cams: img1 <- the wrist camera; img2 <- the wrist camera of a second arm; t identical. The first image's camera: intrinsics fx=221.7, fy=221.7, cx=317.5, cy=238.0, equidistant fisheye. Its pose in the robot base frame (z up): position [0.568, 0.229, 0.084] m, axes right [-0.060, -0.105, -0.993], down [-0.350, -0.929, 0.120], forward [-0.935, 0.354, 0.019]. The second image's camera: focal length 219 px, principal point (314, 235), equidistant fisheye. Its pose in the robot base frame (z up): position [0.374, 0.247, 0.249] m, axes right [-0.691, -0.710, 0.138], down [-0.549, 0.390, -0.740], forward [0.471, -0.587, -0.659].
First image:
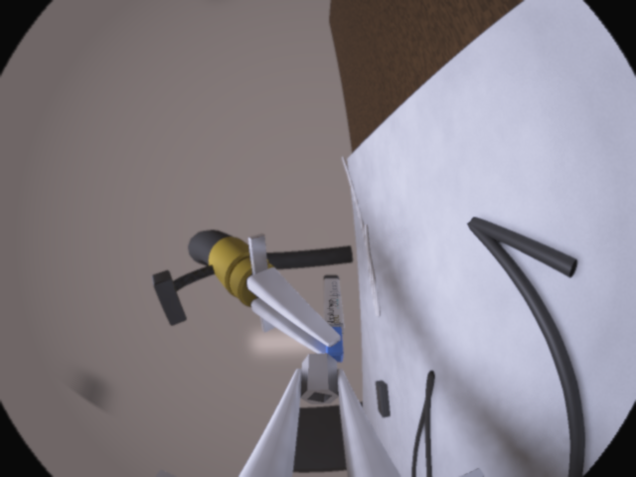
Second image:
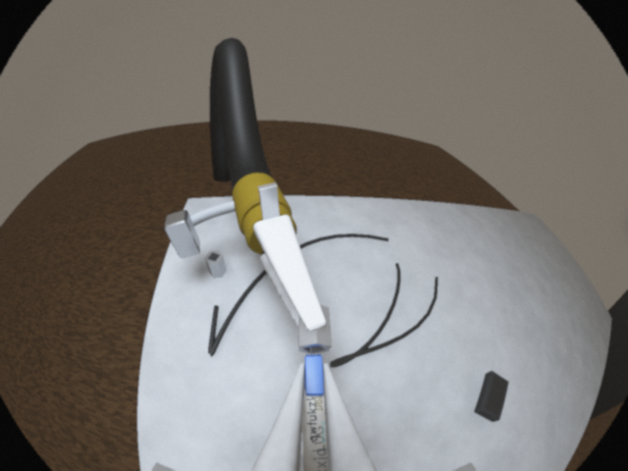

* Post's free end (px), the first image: (335, 359)
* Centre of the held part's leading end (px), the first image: (319, 362)
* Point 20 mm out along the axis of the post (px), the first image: (335, 380)
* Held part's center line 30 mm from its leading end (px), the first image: (319, 395)
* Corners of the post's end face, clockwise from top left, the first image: (328, 355), (342, 355), (341, 363), (328, 363)
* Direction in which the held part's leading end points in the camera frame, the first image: [0.00, -0.37, 0.93]
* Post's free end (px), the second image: (313, 355)
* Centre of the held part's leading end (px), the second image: (314, 349)
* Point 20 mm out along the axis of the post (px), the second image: (312, 332)
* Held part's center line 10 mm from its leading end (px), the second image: (314, 336)
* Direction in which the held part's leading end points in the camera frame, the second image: [0.03, 0.69, -0.73]
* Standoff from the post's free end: 2.2 mm
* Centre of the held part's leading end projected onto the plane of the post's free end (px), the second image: (314, 352)
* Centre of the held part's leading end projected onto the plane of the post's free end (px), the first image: (319, 359)
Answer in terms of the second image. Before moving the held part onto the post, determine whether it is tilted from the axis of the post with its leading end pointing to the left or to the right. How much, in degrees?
0 deg
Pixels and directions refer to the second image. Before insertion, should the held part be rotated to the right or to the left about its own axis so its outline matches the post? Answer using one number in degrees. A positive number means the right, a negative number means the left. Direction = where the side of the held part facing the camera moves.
25
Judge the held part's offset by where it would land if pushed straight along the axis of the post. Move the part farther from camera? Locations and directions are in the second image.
Yes
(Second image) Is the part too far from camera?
No
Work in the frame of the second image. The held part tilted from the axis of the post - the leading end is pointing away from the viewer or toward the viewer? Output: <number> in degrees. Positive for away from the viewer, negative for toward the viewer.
-1
